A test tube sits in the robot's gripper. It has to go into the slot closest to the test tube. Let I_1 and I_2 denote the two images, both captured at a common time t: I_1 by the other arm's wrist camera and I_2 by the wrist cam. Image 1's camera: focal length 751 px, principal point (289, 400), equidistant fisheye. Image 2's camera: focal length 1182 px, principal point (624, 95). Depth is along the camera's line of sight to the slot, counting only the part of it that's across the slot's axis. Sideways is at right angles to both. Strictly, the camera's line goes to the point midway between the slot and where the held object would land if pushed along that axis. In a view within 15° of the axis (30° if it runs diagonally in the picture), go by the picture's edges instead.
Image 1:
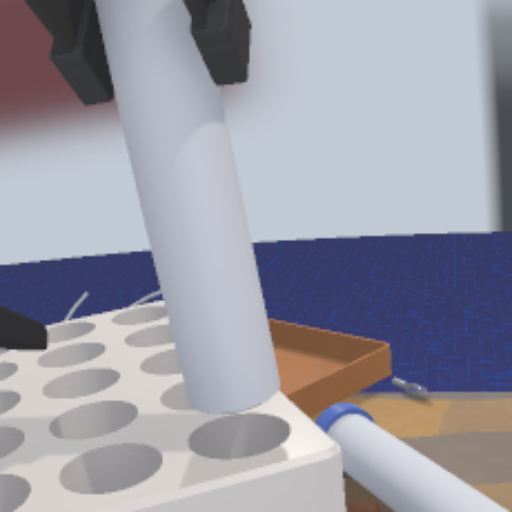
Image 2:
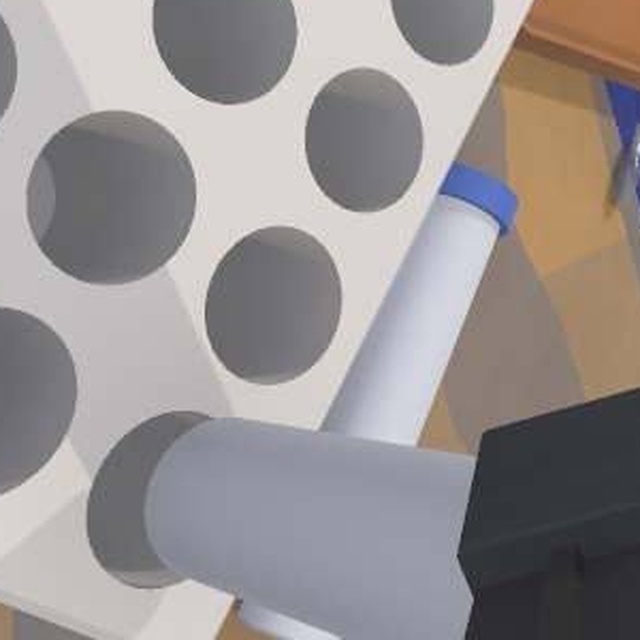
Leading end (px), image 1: (235, 395)
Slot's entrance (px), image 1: (238, 434)
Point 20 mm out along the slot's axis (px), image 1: (230, 374)
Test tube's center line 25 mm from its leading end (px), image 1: (217, 318)
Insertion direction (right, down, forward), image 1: [0.10, 0.92, 0.39]
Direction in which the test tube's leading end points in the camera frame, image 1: [0.18, 0.89, 0.41]
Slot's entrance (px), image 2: (171, 498)
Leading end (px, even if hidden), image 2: (218, 496)
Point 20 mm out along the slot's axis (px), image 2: (228, 516)
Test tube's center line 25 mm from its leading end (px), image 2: (288, 515)
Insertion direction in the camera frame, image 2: [-0.76, 0.06, 0.65]
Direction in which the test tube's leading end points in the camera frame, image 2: [-0.71, 0.11, 0.70]
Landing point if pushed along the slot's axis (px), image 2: (185, 486)
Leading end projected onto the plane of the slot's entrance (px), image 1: (240, 430)
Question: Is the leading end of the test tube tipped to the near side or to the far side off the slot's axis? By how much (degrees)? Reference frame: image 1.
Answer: Far side, 1°
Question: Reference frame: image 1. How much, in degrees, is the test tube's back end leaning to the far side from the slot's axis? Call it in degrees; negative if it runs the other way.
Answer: -1
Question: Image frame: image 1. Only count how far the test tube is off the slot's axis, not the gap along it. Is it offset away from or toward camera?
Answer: Away
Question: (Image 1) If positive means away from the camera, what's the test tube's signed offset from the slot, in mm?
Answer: +3 mm
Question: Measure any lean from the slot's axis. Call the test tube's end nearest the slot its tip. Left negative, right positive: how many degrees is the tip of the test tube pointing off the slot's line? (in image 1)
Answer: 5°
